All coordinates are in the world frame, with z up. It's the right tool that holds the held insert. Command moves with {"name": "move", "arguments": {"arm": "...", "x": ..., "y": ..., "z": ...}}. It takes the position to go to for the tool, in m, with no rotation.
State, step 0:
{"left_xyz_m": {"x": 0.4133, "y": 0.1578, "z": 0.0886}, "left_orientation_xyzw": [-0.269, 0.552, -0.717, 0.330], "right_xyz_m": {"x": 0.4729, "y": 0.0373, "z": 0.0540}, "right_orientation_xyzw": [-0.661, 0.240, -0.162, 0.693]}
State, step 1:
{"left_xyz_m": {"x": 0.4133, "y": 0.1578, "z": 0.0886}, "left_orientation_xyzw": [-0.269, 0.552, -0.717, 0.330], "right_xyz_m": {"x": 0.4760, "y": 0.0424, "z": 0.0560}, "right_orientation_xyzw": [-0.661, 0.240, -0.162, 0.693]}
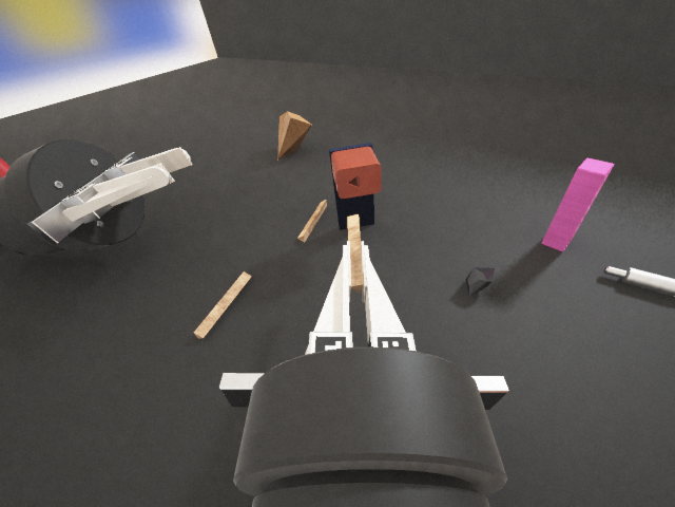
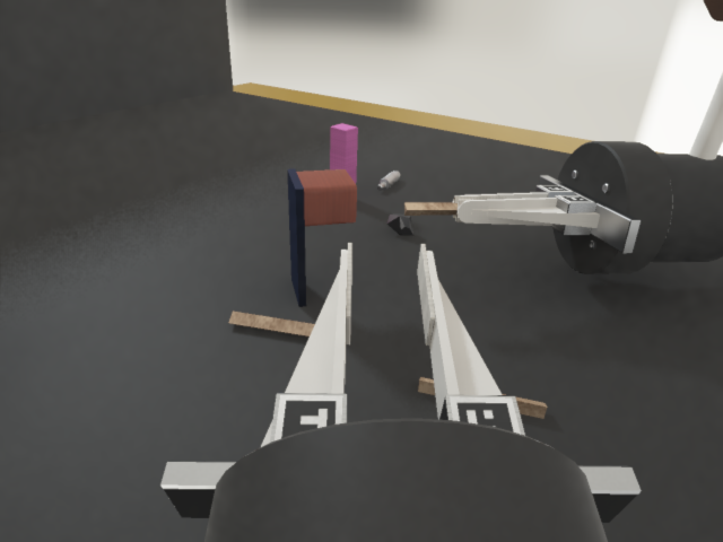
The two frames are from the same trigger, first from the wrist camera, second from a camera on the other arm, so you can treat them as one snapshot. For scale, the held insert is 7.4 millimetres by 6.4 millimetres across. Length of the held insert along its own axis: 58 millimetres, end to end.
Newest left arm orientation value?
[-0.269, 0.552, -0.717, 0.330]
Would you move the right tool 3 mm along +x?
{"name": "move", "arguments": {"arm": "right", "x": 0.4790, "y": 0.0424, "z": 0.0560}}
